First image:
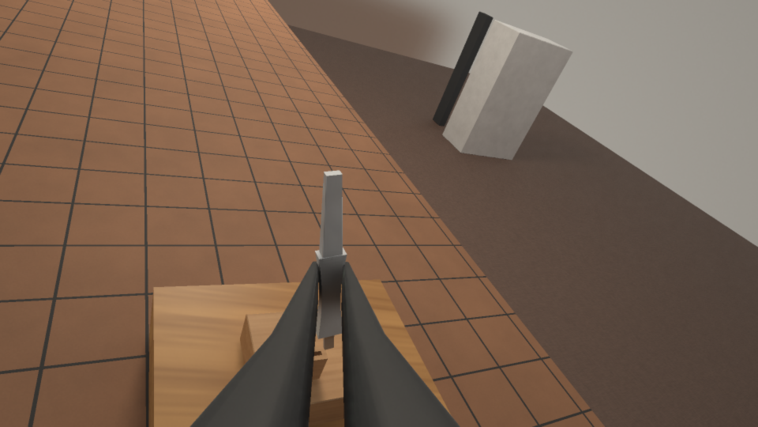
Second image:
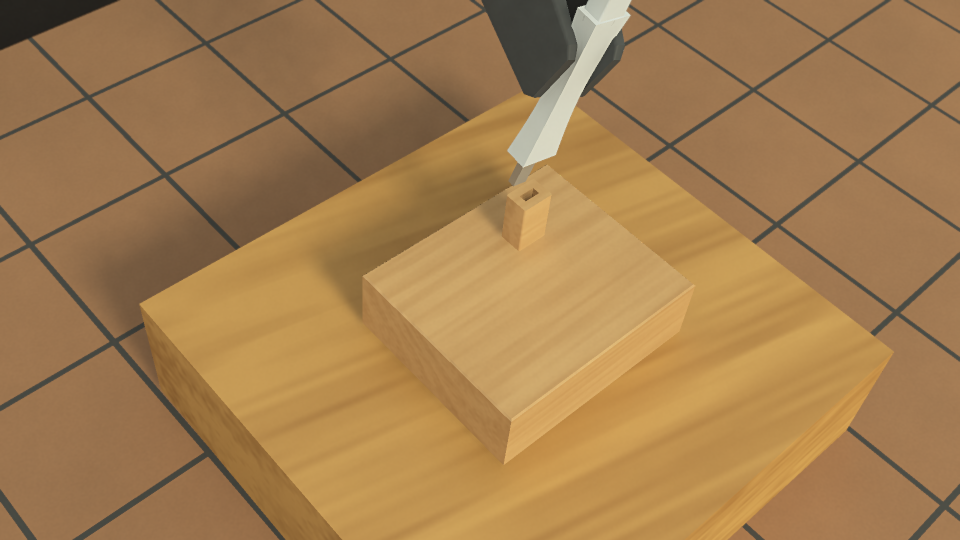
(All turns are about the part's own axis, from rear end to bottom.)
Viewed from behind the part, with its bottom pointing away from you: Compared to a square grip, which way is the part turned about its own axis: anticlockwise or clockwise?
anticlockwise

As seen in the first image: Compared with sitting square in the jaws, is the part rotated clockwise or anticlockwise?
anticlockwise
